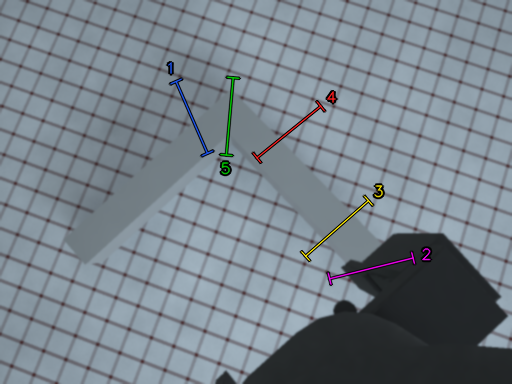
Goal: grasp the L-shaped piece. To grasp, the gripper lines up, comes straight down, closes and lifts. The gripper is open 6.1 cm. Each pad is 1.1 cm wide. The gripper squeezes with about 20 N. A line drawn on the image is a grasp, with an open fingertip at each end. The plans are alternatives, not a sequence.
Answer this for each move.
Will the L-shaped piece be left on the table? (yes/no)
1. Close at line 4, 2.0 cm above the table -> yes
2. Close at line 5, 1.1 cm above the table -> no
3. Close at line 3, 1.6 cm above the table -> no
